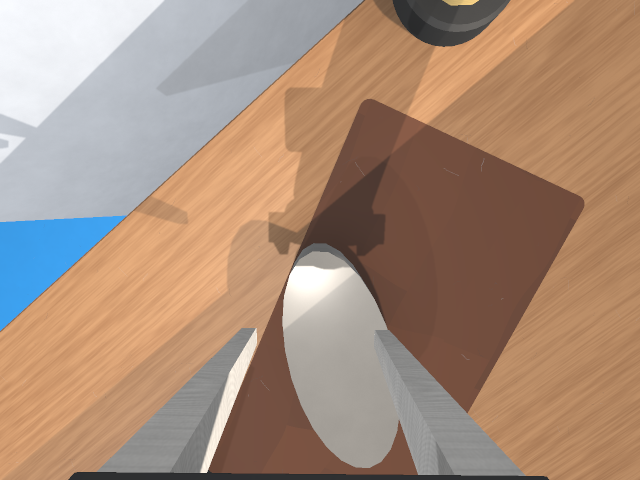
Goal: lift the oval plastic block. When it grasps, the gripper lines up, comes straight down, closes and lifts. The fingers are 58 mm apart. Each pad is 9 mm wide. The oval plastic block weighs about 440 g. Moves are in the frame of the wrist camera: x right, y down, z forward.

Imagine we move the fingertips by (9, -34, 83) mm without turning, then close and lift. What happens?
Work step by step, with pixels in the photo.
Open fingertips: (293, 255) and (363, 256)
Their height above the table: 17 mm
Way in: clear.
The fingers overlap it by 23 mm from their tips.
They meet a corner or a slope.
That's too steep for friction to hold.
Answer: It slips out as the fingers close.
